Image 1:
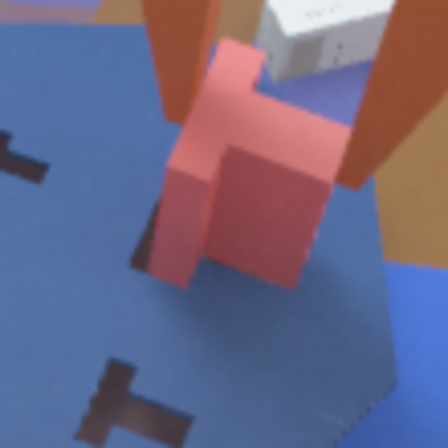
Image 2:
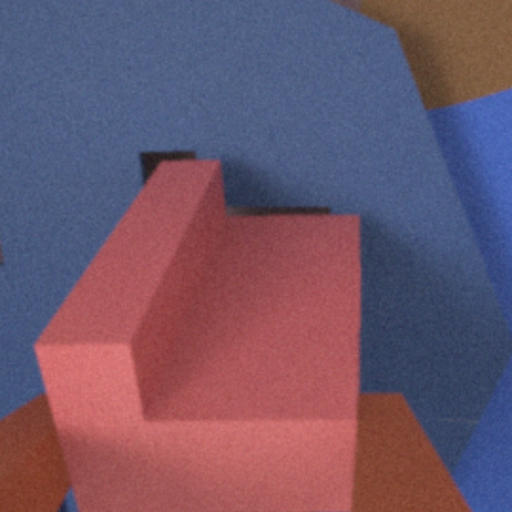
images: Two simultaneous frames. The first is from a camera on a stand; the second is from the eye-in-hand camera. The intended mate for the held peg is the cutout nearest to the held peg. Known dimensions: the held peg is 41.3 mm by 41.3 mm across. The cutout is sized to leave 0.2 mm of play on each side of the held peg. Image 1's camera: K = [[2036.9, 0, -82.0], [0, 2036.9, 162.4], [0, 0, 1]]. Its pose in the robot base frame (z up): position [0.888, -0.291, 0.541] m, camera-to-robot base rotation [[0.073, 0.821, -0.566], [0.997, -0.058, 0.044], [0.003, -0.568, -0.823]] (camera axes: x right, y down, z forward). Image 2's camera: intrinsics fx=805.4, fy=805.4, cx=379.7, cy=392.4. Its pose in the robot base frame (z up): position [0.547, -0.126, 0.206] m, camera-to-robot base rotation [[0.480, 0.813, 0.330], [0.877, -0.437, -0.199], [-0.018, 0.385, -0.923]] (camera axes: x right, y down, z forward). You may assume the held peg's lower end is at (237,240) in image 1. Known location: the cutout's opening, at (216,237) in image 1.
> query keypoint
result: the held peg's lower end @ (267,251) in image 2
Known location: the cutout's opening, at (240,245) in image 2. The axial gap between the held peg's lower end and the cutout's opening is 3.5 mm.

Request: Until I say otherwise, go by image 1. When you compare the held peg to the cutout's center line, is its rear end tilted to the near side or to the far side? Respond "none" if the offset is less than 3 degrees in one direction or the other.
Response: Near side
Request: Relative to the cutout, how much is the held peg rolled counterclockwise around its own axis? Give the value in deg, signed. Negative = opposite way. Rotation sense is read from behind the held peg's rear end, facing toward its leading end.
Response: -1
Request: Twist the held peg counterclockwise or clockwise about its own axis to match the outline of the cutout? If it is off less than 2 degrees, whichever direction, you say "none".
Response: none
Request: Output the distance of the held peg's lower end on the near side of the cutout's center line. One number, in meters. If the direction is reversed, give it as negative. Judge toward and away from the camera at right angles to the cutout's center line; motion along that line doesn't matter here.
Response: 0.002
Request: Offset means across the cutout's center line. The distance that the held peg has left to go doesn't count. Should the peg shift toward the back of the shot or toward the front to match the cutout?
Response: Toward the back
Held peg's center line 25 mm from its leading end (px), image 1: (246,207)
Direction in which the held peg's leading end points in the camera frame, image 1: [0.04, 0.41, 0.91]
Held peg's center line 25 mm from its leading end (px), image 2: (255,301)
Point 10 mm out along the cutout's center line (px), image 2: (232,255)
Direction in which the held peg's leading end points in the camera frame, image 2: [-0.02, -0.54, 0.84]
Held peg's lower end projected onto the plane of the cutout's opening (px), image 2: (270,248)
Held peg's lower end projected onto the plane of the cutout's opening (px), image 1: (236,246)
